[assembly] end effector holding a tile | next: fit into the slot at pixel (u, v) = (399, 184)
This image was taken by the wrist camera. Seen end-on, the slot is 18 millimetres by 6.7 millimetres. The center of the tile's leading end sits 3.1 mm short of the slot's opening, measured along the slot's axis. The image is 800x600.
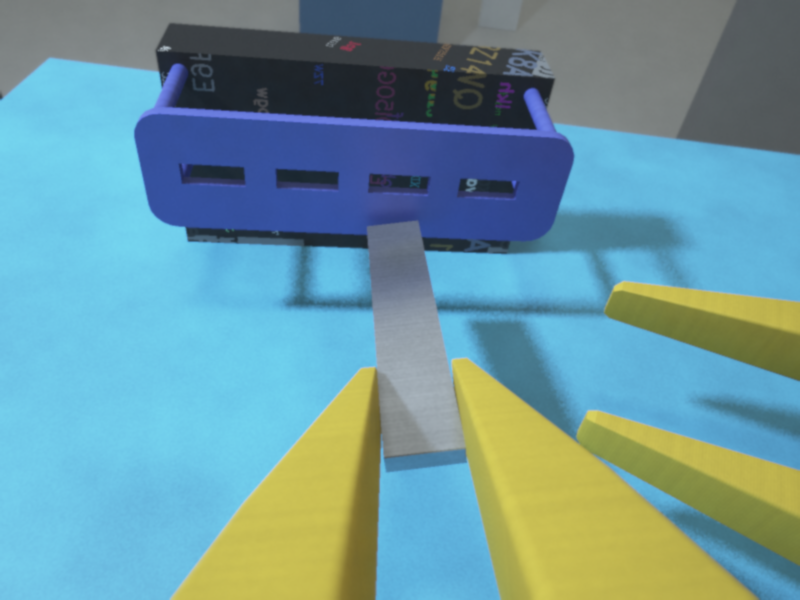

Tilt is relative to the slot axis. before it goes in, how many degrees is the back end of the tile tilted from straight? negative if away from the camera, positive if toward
+9°
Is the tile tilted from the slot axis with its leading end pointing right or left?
left
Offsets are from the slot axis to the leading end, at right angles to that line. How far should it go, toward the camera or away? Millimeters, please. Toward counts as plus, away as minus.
+14 mm
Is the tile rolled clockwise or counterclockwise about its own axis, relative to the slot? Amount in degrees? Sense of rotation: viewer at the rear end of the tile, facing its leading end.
counterclockwise, 10°
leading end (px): (393, 229)
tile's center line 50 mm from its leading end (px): (407, 328)
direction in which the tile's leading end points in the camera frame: [-0.08, -0.57, 0.82]
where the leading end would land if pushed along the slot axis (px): (392, 223)
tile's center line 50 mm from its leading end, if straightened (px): (402, 353)
